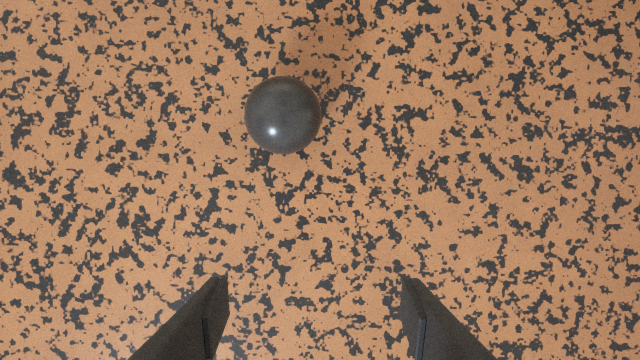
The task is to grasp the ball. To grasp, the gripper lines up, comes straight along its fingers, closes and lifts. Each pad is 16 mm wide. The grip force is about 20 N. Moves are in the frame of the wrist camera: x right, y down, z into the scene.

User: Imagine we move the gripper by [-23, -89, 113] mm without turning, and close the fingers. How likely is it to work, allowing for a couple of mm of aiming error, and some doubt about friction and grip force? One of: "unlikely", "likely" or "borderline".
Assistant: borderline
